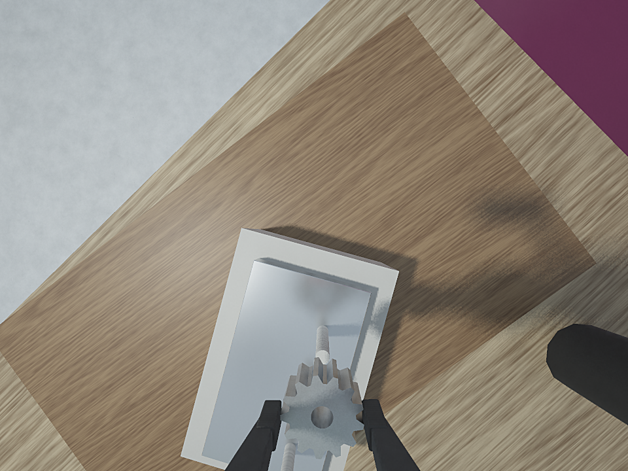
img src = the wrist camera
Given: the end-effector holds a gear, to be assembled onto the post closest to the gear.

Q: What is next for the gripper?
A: It's lined up and straight, so push it straight on.
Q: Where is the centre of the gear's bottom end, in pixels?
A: (322,393)
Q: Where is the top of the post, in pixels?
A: (322,357)
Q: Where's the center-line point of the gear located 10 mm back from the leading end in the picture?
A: (322,406)
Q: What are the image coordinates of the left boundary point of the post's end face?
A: (315,357)
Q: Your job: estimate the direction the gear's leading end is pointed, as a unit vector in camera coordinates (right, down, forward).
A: [0.04, -0.01, 1.00]
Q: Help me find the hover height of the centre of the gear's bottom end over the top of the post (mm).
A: 39
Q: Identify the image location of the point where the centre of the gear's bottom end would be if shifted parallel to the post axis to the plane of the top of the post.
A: (322,357)
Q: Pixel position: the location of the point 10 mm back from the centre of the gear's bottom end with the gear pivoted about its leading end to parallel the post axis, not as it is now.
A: (322,406)
